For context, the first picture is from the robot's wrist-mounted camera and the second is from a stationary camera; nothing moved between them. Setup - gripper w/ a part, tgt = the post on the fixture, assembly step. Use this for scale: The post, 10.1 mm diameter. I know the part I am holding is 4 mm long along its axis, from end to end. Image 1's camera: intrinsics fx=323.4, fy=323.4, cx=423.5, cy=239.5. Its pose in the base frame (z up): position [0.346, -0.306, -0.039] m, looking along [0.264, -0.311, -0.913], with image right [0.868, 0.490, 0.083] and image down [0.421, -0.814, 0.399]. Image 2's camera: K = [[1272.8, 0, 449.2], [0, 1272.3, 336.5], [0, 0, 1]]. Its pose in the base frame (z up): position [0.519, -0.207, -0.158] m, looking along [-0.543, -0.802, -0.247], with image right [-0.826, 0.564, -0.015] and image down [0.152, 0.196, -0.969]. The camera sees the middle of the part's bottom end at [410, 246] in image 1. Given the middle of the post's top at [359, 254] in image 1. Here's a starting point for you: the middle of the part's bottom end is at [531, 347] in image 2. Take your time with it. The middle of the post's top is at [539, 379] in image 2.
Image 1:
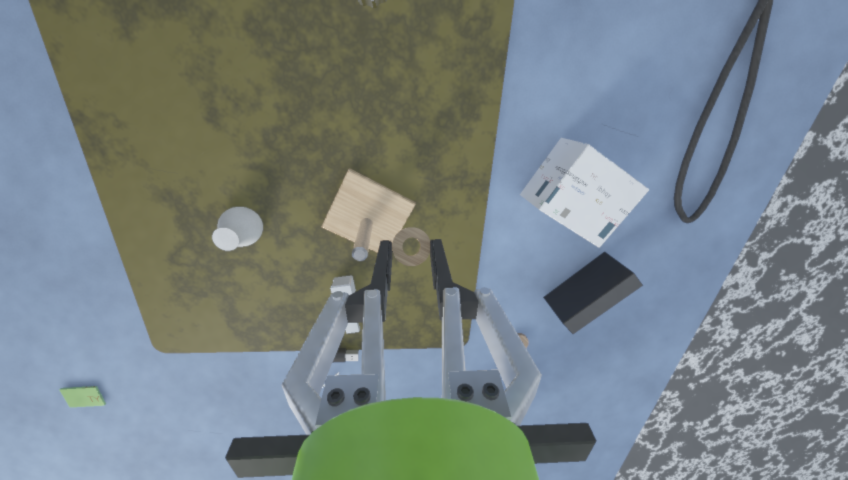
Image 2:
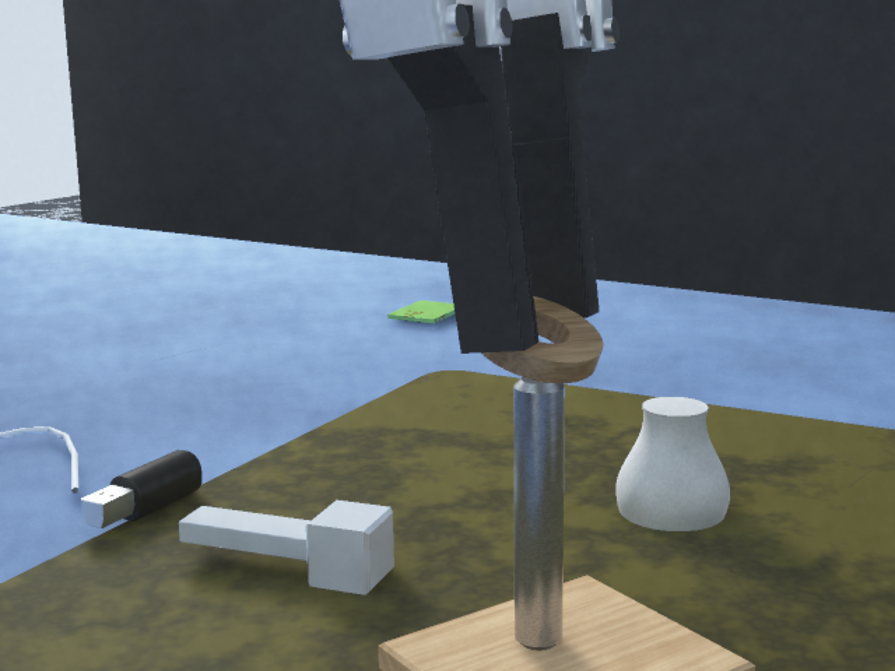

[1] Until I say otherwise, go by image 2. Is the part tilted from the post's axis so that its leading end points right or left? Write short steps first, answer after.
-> Leading end at [531, 347]
10 mm back along its center line: [549, 296]
If it were straight, that would be at [532, 290]
The difference has a component of 17.0 px right
At about 6.01 px/mm, that's 17.0 / 6.01 = 2.8 mm
Its back end leans asin(2.8 / 10) = 16° that way, so its leading end points left
=> Left

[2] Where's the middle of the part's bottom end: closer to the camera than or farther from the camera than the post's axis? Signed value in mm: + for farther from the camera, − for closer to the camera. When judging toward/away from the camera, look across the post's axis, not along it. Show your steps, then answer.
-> Image 2: leading end at [531, 347], post at [539, 379]
Image 1: leading end at [410, 246], post at [359, 254]
Let g be the gap along the axis, d the offset away from image 2's camera, and s the offset to the right in image 2
s ≈ -1.3 mm
In image 2 it looks 5.3 mm out along the axis: 0.96 g + 0.28 d = 5.3
In image 1 it looks 28.0 mm across the axis (right is positive): -0.79 d - 0.62 s = 28.0
Solving: g = 15.6 mm, d = -34.4 mm
=> -34.4

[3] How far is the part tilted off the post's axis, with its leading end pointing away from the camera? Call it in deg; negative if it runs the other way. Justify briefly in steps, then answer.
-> If it were straight, the part would be seen about 75° from end-on
It's seen about 63° from end-on
Its back end leans 75 - 63 = 12° closer to the camera, so its leading end points farther from the camera
=> 12
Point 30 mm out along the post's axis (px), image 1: [354, 278]
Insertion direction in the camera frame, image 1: [-0.08, -0.40, 0.91]
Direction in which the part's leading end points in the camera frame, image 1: [-0.17, -0.05, 0.98]
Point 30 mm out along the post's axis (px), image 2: [539, 229]
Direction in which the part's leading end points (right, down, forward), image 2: [-0.25, 0.85, 0.46]
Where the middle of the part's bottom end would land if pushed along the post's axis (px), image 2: [531, 434]
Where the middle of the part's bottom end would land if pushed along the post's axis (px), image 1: [409, 236]

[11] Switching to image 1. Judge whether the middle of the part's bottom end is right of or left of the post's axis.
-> Right

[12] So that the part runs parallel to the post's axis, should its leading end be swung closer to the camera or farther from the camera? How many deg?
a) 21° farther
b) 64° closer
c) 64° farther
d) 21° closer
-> d

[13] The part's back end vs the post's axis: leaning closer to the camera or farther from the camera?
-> Closer
